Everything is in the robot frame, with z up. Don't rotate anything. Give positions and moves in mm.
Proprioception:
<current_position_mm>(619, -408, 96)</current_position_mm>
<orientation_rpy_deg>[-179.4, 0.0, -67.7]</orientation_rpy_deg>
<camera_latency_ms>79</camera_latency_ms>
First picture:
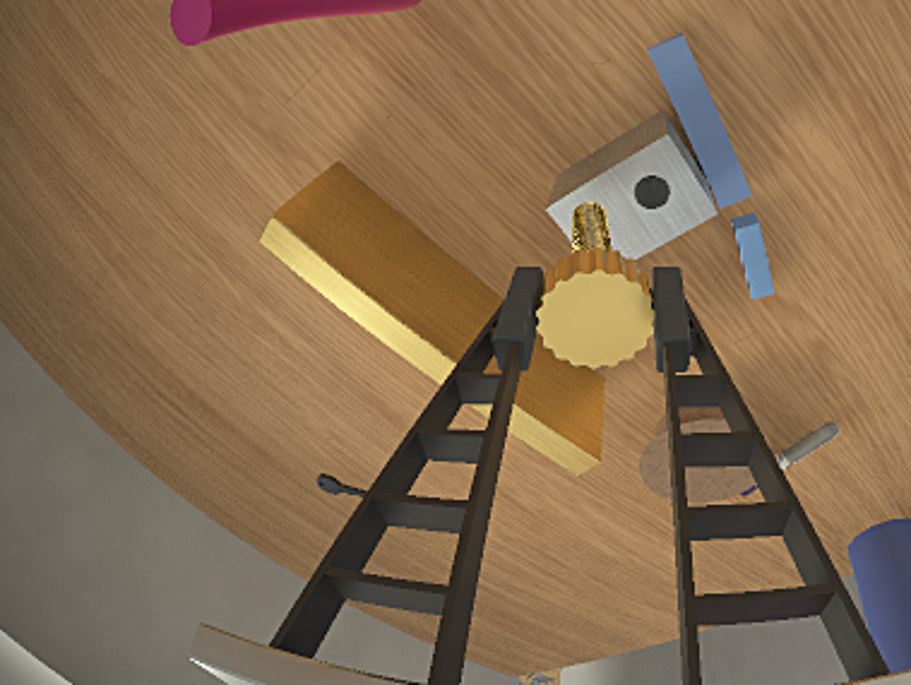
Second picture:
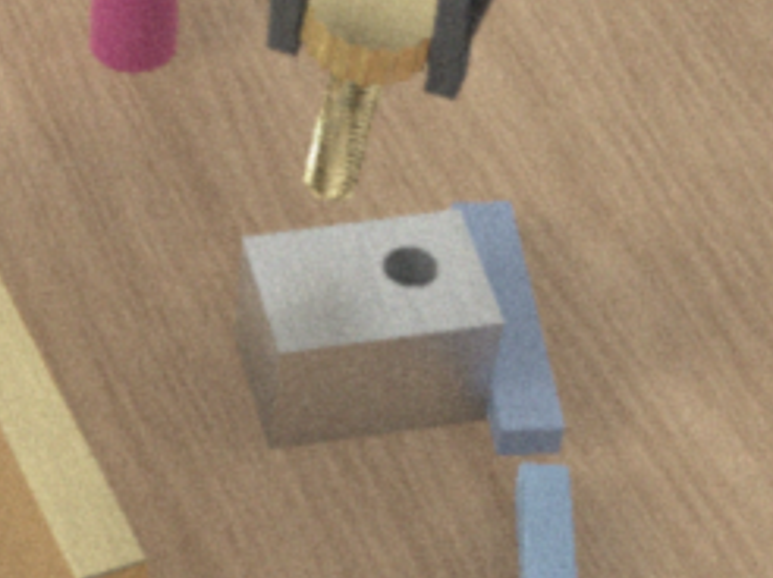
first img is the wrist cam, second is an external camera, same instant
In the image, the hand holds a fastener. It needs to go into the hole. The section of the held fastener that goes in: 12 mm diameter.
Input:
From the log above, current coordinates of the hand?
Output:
(619, -408, 96)
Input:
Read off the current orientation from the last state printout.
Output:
[-179.4, 0.0, -67.7]
